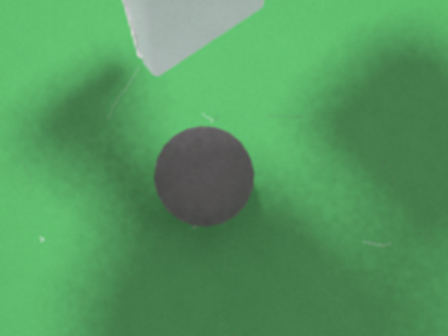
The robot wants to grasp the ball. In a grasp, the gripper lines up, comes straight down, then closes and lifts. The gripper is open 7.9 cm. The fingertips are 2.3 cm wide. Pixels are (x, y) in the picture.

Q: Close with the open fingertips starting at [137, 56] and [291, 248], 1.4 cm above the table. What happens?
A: It's held firmly, and lifts cleanly.
